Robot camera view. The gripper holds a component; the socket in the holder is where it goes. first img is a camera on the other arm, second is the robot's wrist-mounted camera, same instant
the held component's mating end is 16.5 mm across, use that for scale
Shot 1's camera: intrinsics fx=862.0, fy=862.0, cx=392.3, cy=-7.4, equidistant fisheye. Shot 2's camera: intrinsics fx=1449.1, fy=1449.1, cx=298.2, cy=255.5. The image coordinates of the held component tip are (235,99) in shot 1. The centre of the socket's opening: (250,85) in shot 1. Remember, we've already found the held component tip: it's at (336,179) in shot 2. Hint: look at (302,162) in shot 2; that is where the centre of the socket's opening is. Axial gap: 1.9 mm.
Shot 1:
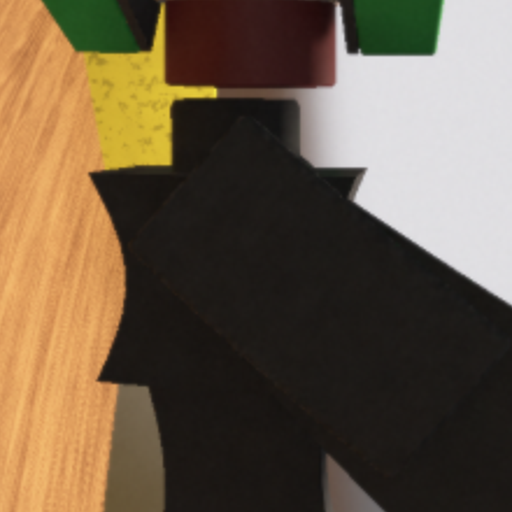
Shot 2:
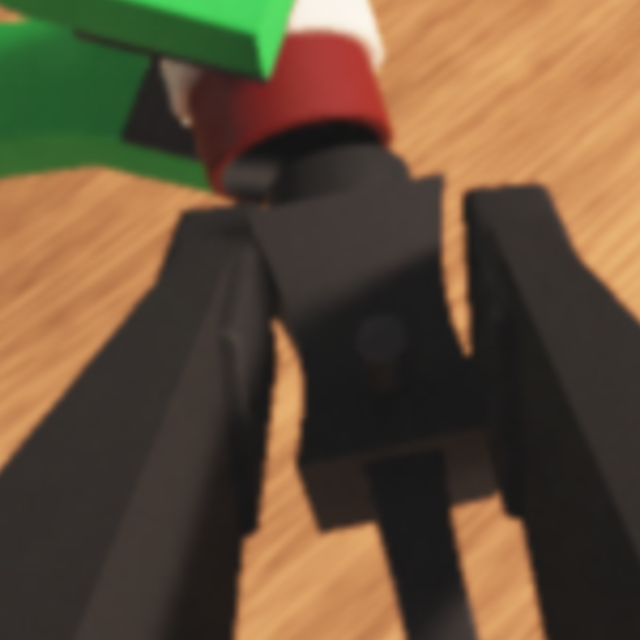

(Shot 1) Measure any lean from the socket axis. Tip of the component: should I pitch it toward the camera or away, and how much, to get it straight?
Toward, 4°
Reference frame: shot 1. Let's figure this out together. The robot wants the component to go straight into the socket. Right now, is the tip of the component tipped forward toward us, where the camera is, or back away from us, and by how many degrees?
Back away from us, 4 degrees.
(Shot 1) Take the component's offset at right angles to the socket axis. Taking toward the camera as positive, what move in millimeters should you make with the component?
3.7 mm
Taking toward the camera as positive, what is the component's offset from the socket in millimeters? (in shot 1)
-3.7 mm
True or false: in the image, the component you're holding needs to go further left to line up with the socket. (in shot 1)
False
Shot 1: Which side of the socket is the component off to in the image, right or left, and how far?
Left, 1.9 mm
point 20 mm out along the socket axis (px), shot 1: (251,245)
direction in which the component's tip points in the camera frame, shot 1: [-0.01, -0.99, 0.15]
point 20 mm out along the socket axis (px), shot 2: (351,328)
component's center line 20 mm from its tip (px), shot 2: (373,346)
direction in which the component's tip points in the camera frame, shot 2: [-0.19, -0.90, 0.38]
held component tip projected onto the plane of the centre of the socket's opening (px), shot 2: (332,164)
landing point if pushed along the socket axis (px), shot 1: (235,84)
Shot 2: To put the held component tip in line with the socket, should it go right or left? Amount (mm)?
3.1 mm left
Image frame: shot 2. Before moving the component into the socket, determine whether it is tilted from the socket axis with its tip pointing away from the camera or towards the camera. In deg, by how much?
1 degree away
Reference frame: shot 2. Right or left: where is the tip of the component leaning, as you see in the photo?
right
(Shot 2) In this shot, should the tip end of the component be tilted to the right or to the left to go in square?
It should be tilted to the left.
